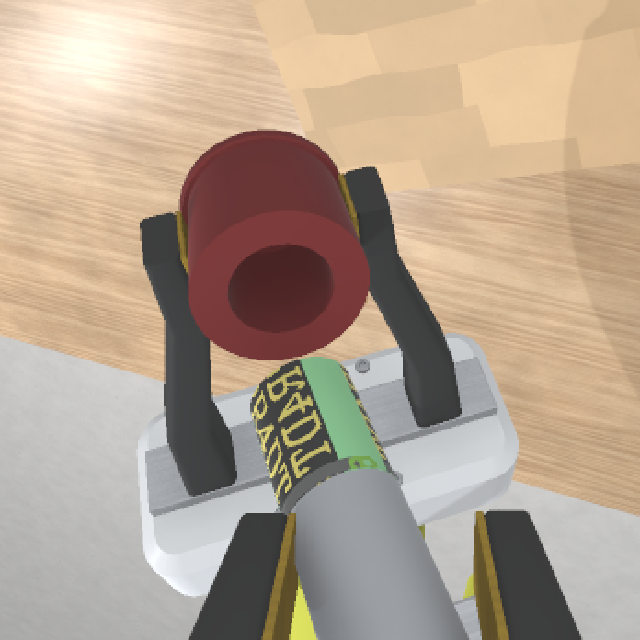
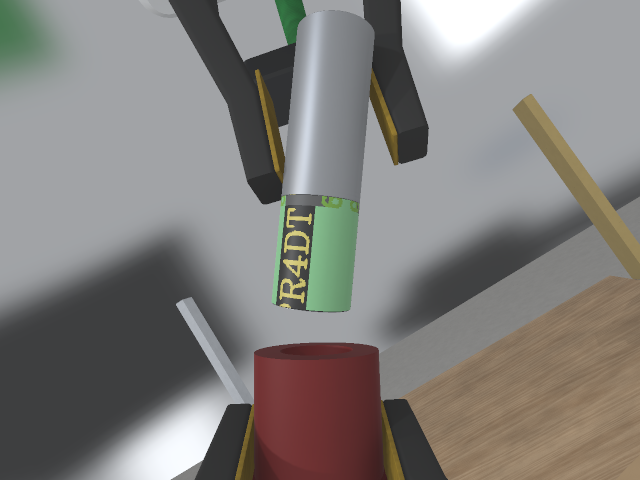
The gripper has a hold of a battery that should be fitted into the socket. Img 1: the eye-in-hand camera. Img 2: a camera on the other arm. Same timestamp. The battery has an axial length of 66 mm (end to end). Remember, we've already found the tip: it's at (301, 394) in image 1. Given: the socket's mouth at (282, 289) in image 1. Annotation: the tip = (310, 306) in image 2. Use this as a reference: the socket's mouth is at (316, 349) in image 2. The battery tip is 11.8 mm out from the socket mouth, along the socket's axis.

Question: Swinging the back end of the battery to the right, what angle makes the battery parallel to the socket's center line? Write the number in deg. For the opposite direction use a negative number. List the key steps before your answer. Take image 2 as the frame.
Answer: Tip at (310, 306)
50 mm back along its center line: (330, 94)
If it were straight, that would be at (306, 102)
The difference has a component of 23.5 px to the right
At about 4.14 px/mm, that's 23.5 / 4.14 = 5.7 mm
Its back end leans asin(5.7 / 50) = 7° that way, so its tip points to the left
Answer: -7
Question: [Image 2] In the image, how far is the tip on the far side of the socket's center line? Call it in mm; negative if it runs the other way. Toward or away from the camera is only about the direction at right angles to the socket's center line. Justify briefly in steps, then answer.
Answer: Image 2: tip at (310, 306), socket at (316, 349)
Image 1: tip at (301, 394), socket at (282, 289)
Let g be the gap along the axis, d the offset away from image 2's camera, and s the offset to the right in image 2
s ≈ -1.1 mm
In image 2 it looks 9.7 mm out along the axis: 0.99 g + 0.13 d = 9.7
In image 1 it looks 18.9 mm out along the axis: 0.58 g - 0.82 d - 0.04 s = 18.9
Solving: g = 11.7 mm, d = -14.7 mm
Answer: -14.7
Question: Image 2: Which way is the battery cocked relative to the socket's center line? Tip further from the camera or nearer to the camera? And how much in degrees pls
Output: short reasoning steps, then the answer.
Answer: If it were straight, the battery would be seen about 88° from end-on
It's seen about 83° from end-on
Its back end leans 88 - 83 = 5° nearer to the camera, so its tip points further from the camera
Answer: 5° further
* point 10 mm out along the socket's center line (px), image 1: (288, 322)
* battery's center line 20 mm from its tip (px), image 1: (335, 485)
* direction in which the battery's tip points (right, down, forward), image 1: [-0.38, -0.51, 0.77]
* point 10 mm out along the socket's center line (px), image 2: (315, 311)
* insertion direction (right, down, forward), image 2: [0.03, 0.99, -0.13]
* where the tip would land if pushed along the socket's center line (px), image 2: (312, 358)
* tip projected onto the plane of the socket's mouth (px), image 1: (292, 352)
